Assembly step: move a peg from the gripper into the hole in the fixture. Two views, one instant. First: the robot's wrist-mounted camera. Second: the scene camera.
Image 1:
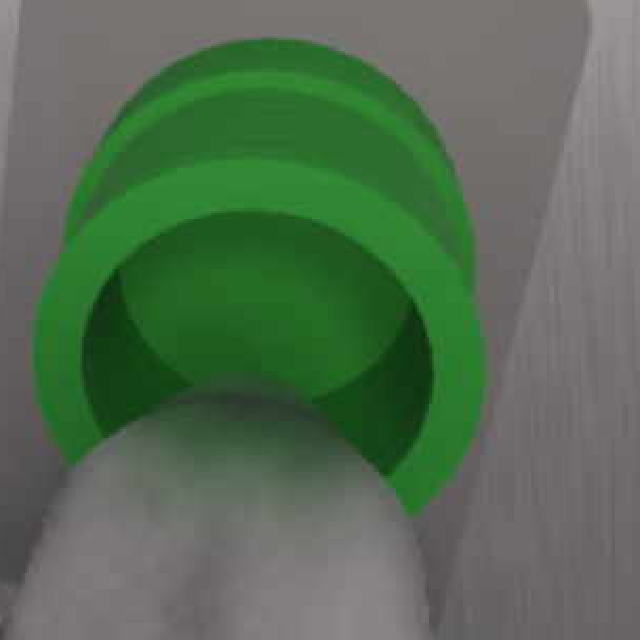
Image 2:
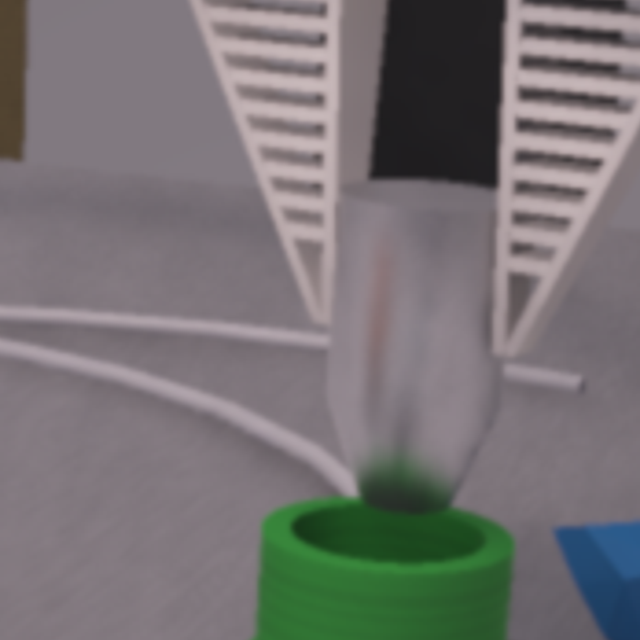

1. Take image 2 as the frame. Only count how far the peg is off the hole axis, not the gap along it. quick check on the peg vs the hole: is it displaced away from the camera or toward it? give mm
away from the camera, 4 mm

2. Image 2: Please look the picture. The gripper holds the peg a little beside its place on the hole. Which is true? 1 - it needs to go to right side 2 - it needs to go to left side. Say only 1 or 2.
2

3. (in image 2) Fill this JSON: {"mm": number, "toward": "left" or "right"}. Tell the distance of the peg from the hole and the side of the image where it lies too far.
{"mm": 2, "toward": "right"}

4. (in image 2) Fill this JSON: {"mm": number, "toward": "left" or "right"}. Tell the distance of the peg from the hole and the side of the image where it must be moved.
{"mm": 2, "toward": "left"}
